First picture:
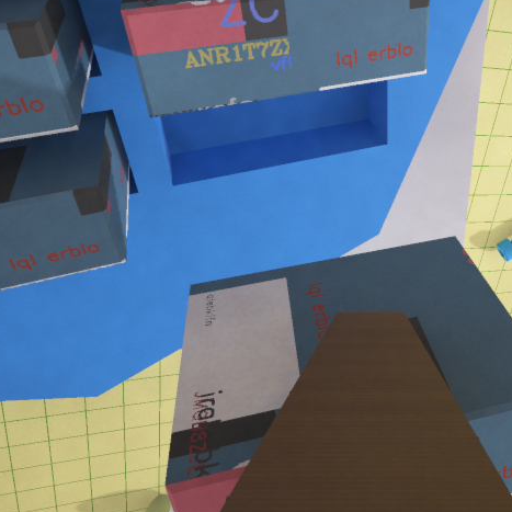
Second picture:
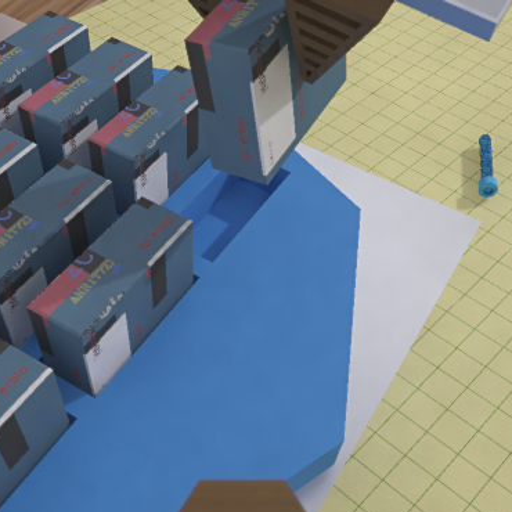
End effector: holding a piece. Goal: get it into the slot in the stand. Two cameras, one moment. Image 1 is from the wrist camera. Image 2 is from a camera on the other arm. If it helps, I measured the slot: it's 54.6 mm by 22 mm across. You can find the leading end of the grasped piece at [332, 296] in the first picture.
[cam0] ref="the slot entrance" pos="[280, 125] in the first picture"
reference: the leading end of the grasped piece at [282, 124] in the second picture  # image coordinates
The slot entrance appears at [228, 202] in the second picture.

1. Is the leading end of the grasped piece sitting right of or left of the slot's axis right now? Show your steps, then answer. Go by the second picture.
Leading end at [282, 124], slot at [228, 202]
Gap along the axis ≈ 41.2 mm
Pushed straight in, it lands at [269, 221]
Its miss has a component of 43.0 px right
Scale that way ≈ 2.81 px/mm
Offset = 43.0 / 2.81 = 15.3 mm
=> right
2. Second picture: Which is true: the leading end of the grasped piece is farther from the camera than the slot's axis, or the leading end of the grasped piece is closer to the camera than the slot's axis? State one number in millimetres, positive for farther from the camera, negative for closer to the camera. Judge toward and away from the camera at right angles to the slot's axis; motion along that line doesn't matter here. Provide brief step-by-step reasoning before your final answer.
The second picture: leading end at [282, 124], slot at [228, 202]
The first picture: leading end at [332, 296], slot at [280, 125]
Let g be the gap along the axis, d the offset away from the second picture's camera, and s the offset to the right in the second picture
s ≈ 15.3 mm
In the second picture it looks 24.3 mm out along the axis: 0.73 g + 0.69 d - 0.03 s = 24.3
In the first picture it looks -3.9 mm across the axis (right is positive): 0.97 d + 0.22 s = -3.9
Solving: g = 41.0 mm, d = -7.5 mm
=> -7.5
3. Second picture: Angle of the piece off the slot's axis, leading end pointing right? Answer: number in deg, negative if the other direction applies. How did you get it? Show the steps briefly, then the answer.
Leading end at [282, 124]
30 mm back along its center line: [272, 31]
If it were straight, that would be at [294, 30]
The difference has a component of 21.7 px left
At about 3.75 px/mm, that's 21.7 / 3.75 = 5.8 mm
Its rear end leans asin(5.8 / 30) = 11° that way, so its leading end points right
=> 11
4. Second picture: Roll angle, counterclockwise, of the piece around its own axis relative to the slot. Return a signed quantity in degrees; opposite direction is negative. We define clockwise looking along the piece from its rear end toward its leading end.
1
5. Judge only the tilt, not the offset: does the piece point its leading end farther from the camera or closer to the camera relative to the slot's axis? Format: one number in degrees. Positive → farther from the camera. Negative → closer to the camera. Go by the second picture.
1
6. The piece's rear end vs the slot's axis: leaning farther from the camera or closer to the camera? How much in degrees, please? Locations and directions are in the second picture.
closer, 1°
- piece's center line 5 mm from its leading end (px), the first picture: [336, 311]
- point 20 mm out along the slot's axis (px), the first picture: [299, 169]
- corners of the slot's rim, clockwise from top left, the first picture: [150, 103], [387, 66], [387, 144], [172, 186]
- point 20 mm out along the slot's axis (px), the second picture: [230, 158]
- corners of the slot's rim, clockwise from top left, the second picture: [241, 149], [291, 172], [212, 262], [158, 235]
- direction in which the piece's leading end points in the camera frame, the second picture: [0.13, 0.56, 0.82]
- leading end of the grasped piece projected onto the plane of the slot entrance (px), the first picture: [289, 183]
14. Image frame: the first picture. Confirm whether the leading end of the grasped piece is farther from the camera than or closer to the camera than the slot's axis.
farther
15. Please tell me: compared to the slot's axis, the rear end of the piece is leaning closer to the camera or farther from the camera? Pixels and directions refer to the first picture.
closer
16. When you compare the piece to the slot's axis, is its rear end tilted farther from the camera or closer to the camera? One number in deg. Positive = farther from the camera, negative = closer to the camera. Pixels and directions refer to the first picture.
-10
